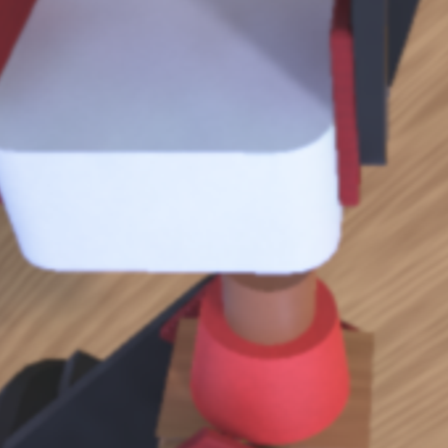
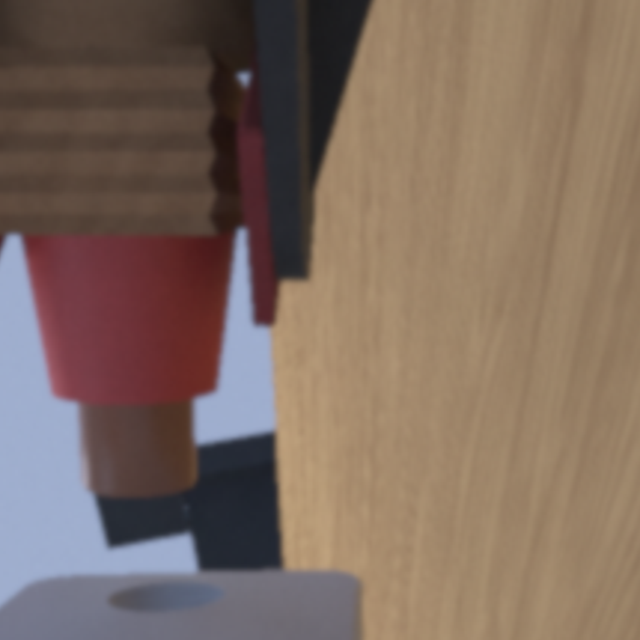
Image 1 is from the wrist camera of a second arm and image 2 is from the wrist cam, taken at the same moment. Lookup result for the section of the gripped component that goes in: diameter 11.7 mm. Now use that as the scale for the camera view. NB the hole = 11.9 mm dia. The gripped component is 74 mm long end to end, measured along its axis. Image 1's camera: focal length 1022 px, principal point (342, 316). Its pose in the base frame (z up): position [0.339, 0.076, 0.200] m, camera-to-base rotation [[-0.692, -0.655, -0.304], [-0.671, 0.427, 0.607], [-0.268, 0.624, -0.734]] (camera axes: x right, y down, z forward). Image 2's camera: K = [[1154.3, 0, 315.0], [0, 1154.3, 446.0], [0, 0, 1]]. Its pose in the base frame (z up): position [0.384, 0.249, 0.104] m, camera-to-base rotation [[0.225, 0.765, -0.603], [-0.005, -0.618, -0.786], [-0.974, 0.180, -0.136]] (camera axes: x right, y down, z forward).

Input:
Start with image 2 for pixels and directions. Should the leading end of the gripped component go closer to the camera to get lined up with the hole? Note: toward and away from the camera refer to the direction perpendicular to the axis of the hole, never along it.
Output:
Yes
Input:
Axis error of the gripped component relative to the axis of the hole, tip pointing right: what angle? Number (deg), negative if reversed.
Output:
-1
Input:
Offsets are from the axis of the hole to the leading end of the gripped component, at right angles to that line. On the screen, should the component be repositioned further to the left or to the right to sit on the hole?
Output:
It should be repositioned further to the right.
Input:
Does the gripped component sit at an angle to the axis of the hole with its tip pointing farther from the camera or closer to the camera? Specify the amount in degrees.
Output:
Farther, 5 deg
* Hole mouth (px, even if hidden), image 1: (250, 171)
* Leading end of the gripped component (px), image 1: (268, 257)
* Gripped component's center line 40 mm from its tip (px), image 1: (270, 439)
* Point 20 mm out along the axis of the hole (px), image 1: (266, 292)
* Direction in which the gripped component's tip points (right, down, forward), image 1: [0.05, -0.64, -0.76]
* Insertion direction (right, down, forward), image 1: [-0.04, -0.68, -0.74]
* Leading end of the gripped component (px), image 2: (139, 483)
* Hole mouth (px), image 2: (166, 596)
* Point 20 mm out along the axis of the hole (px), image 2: (155, 400)
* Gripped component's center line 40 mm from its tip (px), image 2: (125, 72)
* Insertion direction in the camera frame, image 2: [0.04, 0.99, 0.12]
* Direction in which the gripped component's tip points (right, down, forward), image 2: [0.00, 0.98, 0.21]
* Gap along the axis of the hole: 11.4 mm
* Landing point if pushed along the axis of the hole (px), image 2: (145, 593)
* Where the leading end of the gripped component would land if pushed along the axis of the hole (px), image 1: (259, 185)
